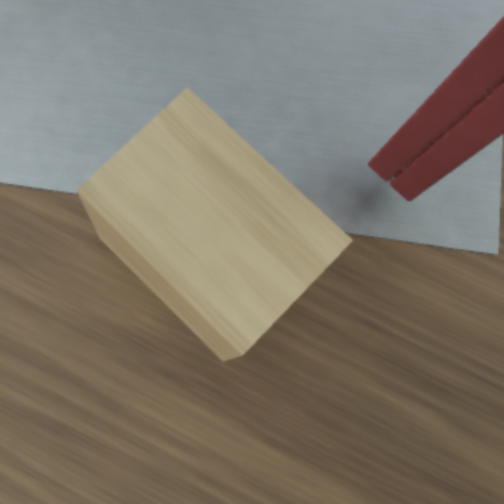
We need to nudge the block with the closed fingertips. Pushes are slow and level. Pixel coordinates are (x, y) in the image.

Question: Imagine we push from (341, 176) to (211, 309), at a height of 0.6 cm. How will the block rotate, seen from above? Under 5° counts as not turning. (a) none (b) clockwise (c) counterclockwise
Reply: b
